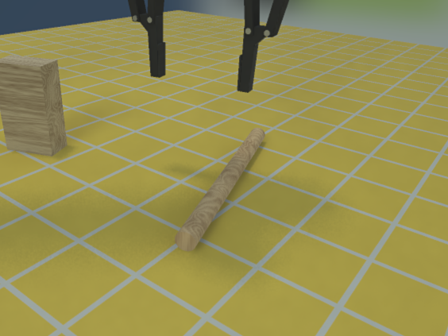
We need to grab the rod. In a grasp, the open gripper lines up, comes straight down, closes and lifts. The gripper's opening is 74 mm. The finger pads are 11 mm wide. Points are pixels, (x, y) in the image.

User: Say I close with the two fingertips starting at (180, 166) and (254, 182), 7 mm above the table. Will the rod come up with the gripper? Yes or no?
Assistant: Yes
